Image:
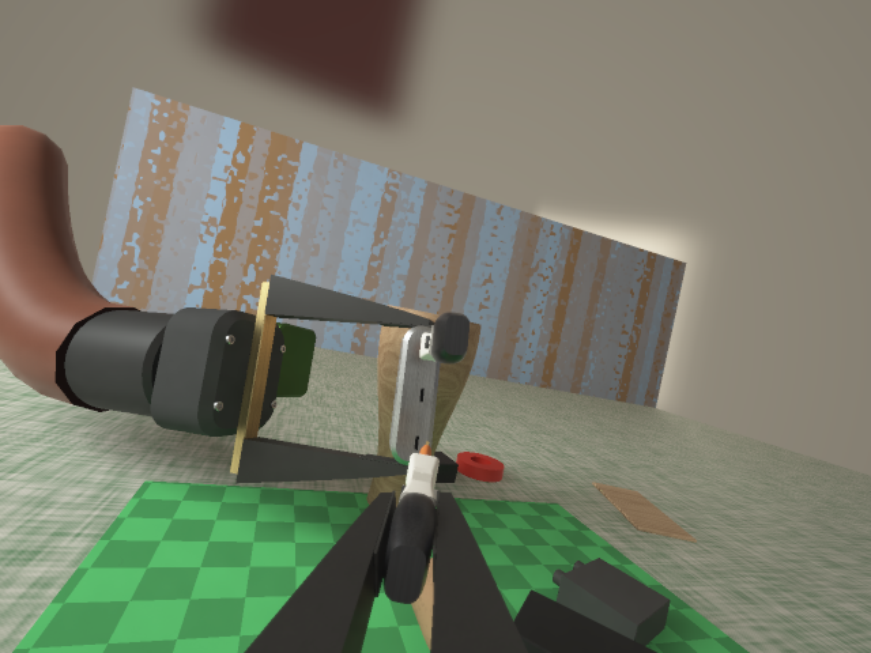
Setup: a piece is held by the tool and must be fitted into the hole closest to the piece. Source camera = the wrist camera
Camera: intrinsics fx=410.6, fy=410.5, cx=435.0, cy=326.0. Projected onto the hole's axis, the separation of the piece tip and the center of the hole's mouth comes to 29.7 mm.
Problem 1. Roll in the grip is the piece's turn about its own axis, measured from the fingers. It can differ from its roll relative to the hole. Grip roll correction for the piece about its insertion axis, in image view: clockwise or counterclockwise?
counterclockwise
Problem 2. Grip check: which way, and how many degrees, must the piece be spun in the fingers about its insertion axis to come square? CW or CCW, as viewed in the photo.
CCW 11°
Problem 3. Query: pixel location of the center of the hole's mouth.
(416, 442)
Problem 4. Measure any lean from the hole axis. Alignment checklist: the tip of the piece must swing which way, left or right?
left
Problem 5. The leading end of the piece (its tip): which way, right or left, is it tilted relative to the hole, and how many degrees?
Right, 11°
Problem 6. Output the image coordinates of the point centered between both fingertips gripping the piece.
(416, 507)
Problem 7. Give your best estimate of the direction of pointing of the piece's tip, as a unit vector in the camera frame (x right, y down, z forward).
[0.04, -0.06, 1.00]
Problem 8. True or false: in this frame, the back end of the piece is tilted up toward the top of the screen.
False
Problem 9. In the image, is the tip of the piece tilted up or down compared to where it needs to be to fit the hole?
up
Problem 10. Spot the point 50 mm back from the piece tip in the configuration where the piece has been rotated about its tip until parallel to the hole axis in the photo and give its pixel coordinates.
(451, 478)
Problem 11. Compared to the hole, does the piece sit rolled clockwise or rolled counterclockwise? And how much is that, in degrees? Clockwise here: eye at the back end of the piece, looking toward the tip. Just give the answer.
Clockwise, 4 degrees
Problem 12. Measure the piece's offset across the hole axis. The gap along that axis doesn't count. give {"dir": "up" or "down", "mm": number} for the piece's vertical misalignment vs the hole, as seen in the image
{"dir": "up", "mm": 2.4}
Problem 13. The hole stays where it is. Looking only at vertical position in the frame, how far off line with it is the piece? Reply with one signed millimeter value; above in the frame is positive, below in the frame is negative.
+2.4 mm
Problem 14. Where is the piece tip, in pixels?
(426, 448)
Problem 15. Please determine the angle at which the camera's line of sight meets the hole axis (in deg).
11 degrees
